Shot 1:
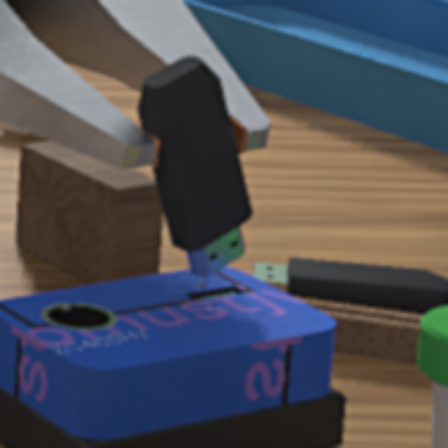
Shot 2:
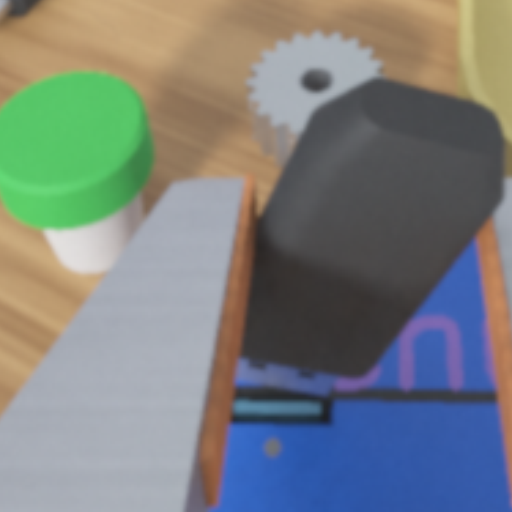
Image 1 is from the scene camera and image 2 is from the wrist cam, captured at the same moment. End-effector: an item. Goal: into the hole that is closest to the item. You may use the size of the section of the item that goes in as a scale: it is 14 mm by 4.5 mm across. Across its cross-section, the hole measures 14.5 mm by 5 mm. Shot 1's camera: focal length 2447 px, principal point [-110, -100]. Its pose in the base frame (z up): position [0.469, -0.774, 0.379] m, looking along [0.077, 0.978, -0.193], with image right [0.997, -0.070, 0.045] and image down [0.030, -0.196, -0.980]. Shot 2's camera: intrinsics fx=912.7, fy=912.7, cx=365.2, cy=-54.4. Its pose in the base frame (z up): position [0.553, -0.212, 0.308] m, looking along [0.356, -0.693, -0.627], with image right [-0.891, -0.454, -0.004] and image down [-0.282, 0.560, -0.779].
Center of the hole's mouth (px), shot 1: [216, 293]
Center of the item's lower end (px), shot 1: [221, 263]
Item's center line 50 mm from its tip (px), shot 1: [173, 72]
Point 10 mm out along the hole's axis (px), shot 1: [219, 251]
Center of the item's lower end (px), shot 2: [273, 368]
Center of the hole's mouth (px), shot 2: [277, 404]
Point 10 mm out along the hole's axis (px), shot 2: [271, 366]
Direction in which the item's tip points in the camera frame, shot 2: [-0.35, 0.73, 0.58]
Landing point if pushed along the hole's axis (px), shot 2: [277, 397]
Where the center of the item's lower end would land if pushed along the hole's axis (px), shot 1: [219, 294]

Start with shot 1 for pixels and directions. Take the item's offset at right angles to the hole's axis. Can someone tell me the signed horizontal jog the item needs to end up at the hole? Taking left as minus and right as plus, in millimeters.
-0.7 mm

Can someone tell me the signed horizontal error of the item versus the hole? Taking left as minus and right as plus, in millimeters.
+0.7 mm

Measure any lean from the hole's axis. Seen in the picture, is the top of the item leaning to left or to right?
left

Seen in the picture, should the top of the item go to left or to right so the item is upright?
right

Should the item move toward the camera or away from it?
away

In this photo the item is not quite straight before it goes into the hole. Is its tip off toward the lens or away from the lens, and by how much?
Away from the lens, 14°

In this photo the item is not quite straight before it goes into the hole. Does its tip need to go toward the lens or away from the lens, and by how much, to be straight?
Toward the lens, 14°
